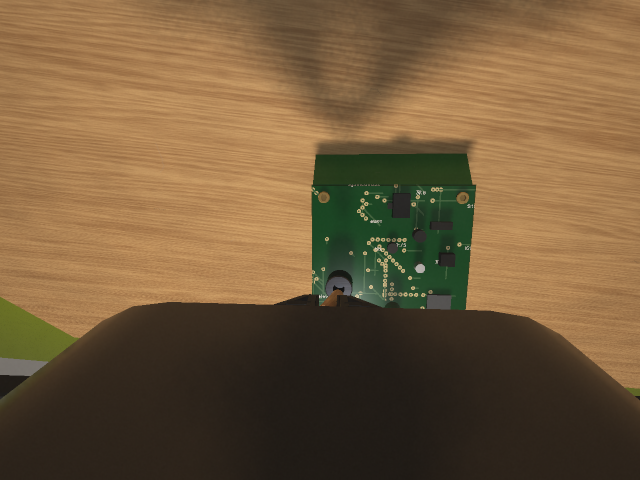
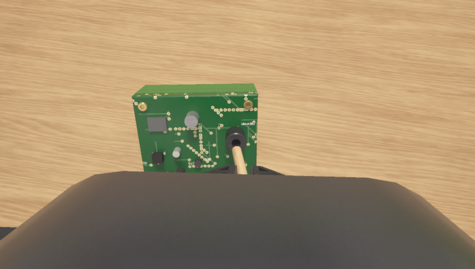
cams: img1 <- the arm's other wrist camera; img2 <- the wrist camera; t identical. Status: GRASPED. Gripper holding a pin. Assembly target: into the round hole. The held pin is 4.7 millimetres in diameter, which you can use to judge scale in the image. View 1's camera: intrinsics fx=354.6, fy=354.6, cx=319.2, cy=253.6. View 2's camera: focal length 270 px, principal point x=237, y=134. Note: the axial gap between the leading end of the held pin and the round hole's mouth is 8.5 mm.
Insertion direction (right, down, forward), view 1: [0.10, -0.20, 0.98]
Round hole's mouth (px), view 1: x=338, y=289
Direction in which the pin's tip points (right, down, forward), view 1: [0.19, -0.06, 0.98]

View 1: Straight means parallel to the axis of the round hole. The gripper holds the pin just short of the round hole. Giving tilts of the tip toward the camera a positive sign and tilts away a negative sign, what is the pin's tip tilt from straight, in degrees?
-7°
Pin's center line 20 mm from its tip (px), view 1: x=329, y=305
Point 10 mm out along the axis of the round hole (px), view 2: x=236, y=151

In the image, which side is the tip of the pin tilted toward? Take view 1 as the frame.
Right
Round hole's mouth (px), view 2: x=236, y=143

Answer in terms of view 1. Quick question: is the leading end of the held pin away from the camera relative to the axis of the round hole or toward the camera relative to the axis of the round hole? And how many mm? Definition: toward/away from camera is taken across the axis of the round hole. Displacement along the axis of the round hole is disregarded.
0 mm
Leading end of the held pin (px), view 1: x=337, y=295
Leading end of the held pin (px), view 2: x=236, y=150

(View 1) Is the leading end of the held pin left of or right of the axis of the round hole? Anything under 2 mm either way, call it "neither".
neither
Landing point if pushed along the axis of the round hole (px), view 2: x=235, y=143
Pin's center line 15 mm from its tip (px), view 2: x=240, y=167
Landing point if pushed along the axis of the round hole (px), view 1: x=338, y=289
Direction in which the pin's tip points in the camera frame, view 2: [-0.13, -0.50, 0.85]
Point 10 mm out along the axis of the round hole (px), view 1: x=337, y=296
